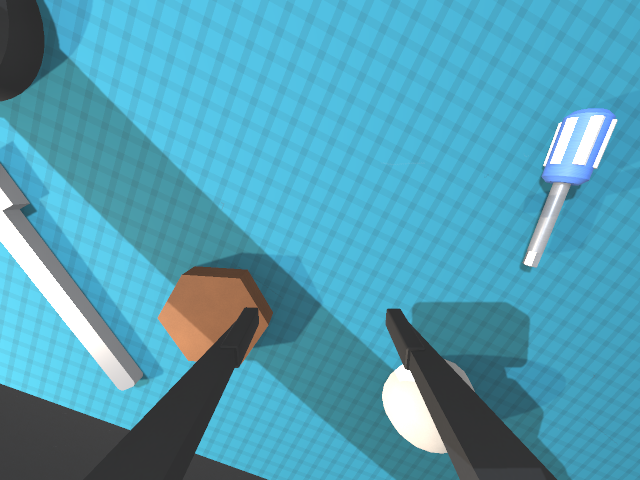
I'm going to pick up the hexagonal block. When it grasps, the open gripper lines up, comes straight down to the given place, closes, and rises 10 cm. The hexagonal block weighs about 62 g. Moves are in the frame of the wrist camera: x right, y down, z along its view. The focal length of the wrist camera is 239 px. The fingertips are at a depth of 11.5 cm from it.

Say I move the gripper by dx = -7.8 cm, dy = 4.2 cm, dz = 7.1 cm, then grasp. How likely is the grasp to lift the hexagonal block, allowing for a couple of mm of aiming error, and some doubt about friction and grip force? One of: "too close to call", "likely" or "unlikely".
too close to call

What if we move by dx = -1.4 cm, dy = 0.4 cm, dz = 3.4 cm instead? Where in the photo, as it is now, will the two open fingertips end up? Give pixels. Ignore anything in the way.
[250, 304] and [347, 305]

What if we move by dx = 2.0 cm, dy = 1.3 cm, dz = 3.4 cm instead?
[305, 319] and [403, 320]
